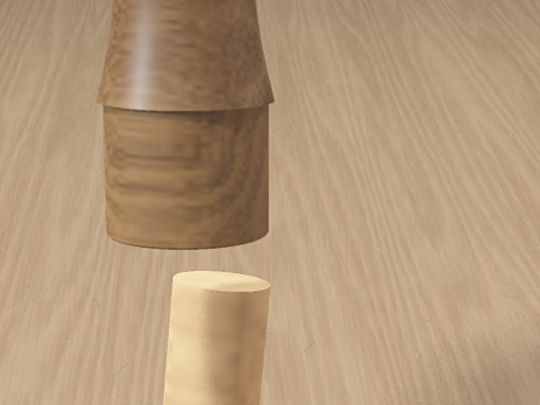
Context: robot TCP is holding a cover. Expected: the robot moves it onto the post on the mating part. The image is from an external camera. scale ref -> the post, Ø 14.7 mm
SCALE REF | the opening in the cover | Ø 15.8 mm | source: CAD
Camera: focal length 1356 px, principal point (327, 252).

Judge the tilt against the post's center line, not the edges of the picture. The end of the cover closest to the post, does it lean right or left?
It leans right.
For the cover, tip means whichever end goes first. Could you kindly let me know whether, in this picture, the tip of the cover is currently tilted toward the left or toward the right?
The tip is tilted toward the right.
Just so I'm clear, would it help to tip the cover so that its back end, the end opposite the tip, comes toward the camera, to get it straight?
No
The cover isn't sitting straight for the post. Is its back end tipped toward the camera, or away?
Toward
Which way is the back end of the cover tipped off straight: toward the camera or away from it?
The back end is tipped toward the camera.
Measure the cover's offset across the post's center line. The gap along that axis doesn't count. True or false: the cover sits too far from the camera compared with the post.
False
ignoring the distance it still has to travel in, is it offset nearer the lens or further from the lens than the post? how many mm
nearer the lens, 27 mm
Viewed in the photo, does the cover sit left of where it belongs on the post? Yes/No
Yes
